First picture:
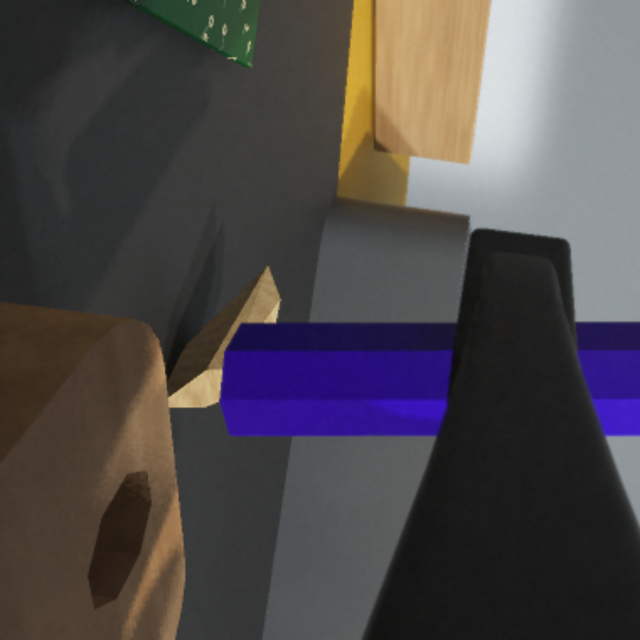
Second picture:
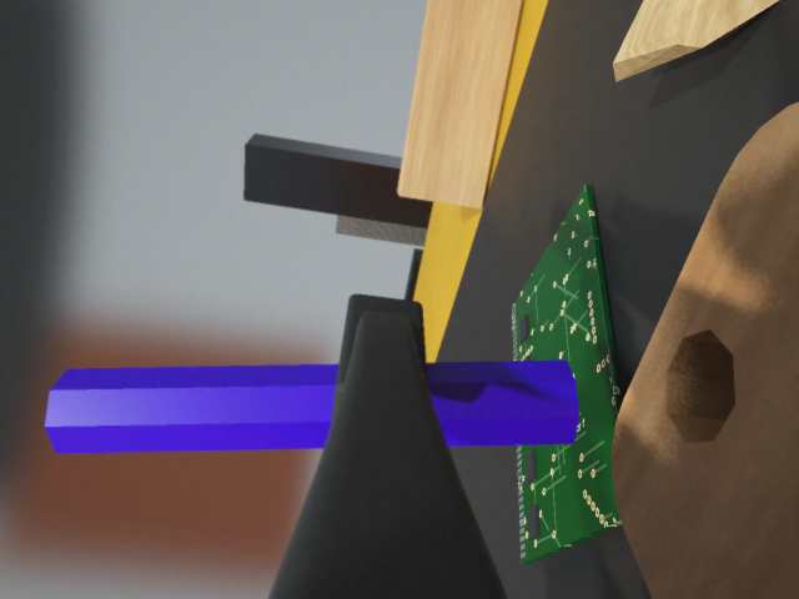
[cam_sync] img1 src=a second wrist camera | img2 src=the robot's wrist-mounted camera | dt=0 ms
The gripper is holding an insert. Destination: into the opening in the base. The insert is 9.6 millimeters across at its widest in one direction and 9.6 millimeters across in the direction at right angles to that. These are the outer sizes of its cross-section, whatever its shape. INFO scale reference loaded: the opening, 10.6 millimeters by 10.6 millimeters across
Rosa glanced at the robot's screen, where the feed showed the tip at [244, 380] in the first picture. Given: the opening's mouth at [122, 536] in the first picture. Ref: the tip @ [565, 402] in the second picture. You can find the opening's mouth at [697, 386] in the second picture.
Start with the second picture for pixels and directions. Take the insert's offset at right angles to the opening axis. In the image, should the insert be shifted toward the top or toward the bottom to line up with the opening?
Toward the top
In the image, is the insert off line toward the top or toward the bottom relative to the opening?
Toward the bottom
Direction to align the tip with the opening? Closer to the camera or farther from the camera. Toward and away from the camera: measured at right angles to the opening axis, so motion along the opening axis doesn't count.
Closer
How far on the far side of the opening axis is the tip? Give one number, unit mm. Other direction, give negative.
13.7
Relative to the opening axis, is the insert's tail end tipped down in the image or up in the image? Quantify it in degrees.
9° down
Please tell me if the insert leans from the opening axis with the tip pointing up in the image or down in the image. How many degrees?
9° up
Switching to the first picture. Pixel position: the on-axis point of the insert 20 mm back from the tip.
[468, 379]
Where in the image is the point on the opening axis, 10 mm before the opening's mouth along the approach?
[241, 549]
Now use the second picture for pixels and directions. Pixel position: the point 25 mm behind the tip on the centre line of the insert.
[356, 406]
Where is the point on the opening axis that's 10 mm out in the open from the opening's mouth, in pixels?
[599, 373]
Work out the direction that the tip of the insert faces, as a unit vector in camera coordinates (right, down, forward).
[1.00, -0.02, 0.00]
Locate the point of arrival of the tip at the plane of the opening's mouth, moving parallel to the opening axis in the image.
[625, 410]
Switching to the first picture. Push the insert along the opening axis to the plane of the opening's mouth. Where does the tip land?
[156, 369]
